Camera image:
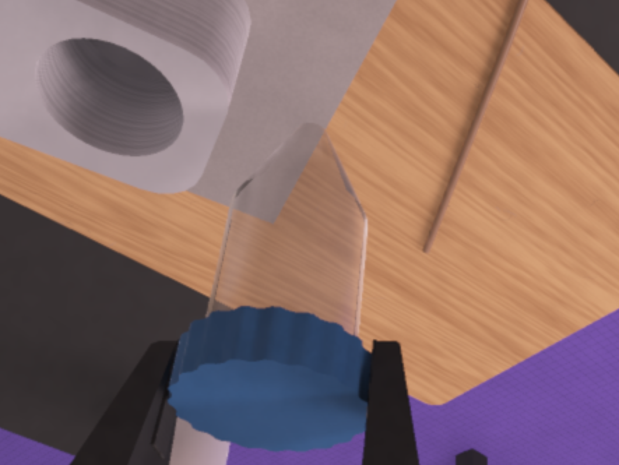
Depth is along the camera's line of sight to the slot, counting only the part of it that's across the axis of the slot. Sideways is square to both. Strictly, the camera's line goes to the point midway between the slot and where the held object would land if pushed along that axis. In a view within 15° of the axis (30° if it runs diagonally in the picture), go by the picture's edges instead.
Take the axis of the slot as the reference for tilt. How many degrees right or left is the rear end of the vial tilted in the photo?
2° right.
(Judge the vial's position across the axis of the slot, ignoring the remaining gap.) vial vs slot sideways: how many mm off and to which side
38 mm, right
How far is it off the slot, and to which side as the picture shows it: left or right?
38 mm to the right
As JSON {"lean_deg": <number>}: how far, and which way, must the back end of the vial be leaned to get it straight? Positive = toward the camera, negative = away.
{"lean_deg": 3}
